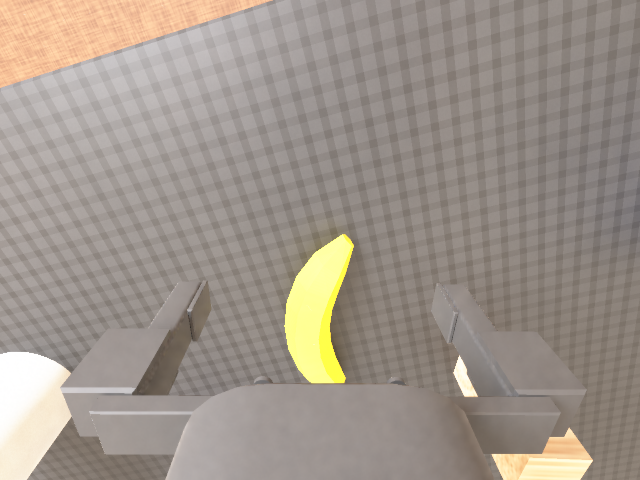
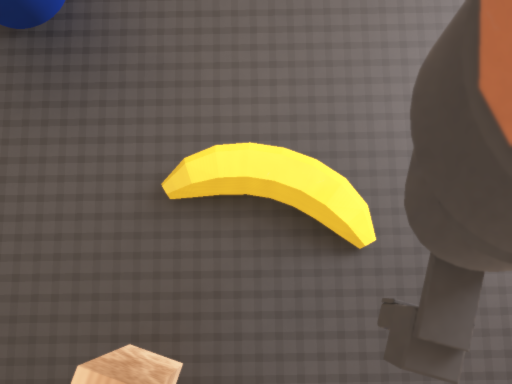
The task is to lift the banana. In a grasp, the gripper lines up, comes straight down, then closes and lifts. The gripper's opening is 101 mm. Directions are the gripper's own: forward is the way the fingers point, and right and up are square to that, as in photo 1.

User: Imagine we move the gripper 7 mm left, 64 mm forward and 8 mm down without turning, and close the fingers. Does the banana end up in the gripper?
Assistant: No
